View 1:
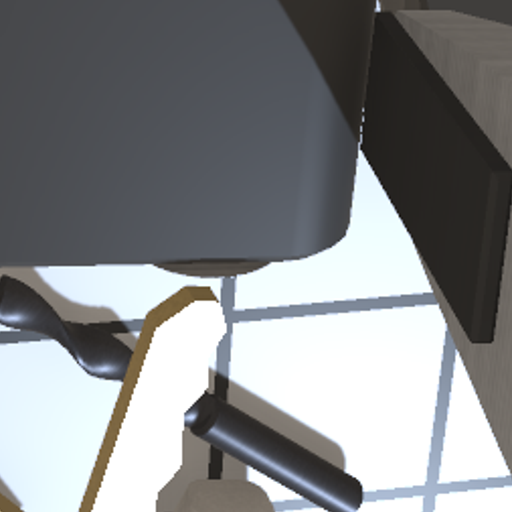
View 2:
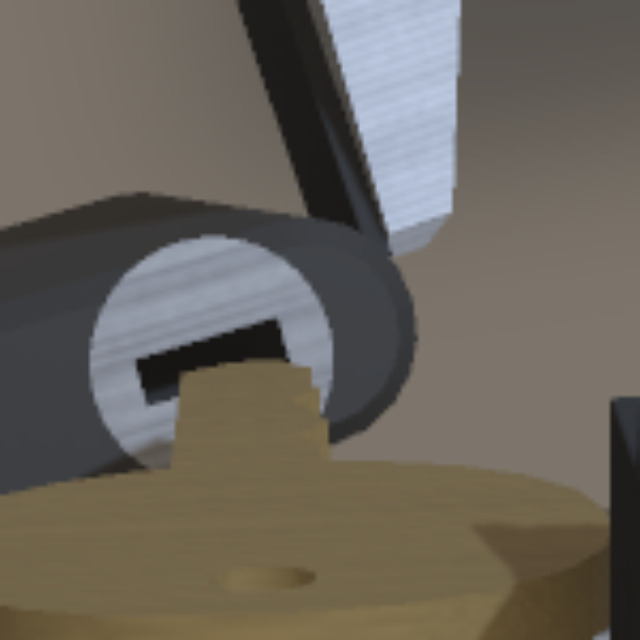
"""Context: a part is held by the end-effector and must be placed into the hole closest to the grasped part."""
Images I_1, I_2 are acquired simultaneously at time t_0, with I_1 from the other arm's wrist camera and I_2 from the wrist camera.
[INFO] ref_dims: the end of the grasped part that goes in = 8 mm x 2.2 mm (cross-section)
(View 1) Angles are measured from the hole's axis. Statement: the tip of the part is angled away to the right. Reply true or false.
true
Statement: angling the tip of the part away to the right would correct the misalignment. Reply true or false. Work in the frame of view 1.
false
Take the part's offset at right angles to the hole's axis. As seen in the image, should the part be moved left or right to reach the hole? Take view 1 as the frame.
Left
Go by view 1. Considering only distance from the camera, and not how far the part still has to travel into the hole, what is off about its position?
It is too far from the camera
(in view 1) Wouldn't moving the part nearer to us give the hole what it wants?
Yes
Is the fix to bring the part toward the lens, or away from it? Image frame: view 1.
Toward the lens, 0.9 mm.
